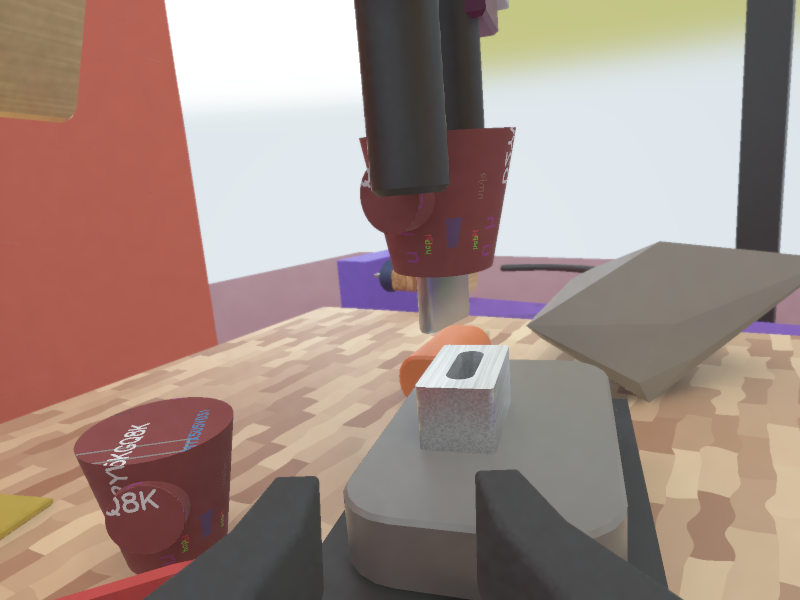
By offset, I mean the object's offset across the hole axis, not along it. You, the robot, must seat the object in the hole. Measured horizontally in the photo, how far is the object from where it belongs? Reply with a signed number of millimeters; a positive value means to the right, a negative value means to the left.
-3.8 mm

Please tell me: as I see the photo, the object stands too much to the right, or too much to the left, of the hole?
Too much to the left

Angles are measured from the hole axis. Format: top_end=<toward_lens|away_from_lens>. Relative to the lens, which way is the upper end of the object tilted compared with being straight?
top_end=toward_lens
